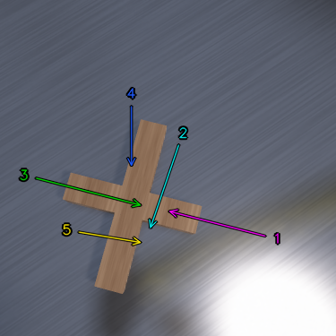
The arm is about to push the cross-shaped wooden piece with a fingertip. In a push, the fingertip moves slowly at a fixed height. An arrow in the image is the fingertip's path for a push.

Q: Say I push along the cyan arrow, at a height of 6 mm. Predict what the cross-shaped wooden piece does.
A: It slides, and turns clockwise by about 30° (seen from above).
